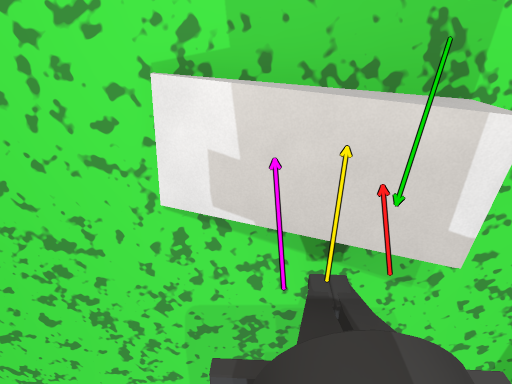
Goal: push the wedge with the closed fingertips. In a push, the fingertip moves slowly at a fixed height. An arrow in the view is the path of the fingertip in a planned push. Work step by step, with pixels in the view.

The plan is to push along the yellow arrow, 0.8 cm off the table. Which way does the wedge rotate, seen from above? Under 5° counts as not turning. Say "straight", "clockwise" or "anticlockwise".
Center of mass: (346, 168)
Path: (326, 280) to (347, 147)
The line of the push goes through the center of mass.
That leaves almost no lever to turn it.
Answer: straight
